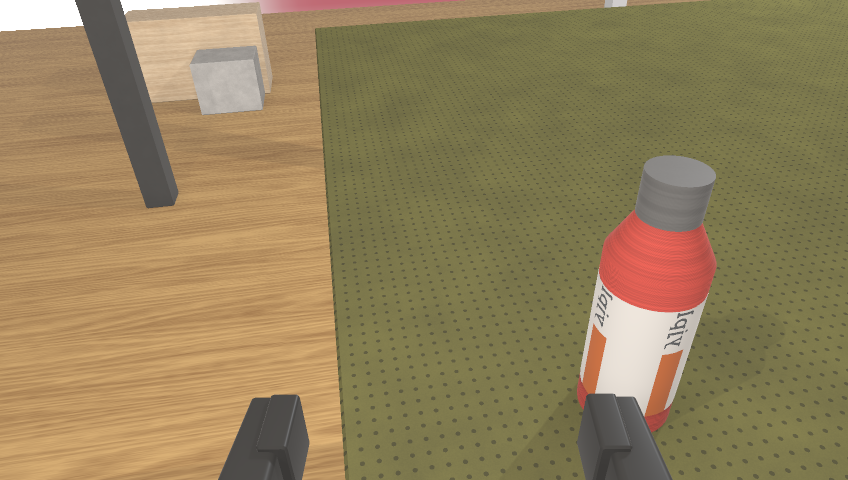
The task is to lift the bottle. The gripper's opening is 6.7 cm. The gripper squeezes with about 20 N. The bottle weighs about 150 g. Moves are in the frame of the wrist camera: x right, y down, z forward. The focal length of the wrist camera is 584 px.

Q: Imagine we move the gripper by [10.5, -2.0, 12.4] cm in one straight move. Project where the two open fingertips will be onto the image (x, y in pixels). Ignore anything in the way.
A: [589, 292] and [738, 291]

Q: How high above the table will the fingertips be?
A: 8.4 cm

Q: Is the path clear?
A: Yes

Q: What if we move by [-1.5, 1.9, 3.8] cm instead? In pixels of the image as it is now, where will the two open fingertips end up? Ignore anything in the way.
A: [282, 442] and [499, 441]

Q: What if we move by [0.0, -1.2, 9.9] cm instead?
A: [353, 316] and [516, 314]

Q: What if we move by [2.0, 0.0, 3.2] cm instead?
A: [392, 386] and [618, 385]

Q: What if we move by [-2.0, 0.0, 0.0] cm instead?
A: [224, 419] and [499, 418]
